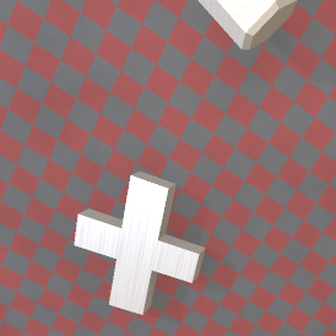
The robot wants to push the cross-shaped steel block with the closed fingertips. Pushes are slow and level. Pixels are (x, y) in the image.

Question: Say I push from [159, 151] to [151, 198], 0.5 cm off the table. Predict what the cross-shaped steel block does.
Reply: It slides along with almost no turn.
